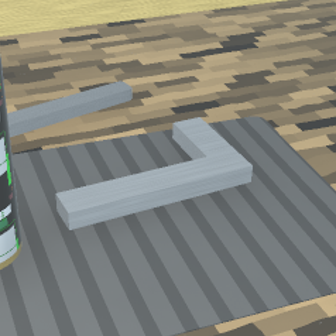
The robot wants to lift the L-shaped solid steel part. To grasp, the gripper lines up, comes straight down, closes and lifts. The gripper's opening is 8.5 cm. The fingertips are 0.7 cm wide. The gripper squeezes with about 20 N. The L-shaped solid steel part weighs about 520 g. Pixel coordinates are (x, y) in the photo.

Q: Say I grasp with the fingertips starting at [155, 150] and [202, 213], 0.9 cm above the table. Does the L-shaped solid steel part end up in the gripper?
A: Yes
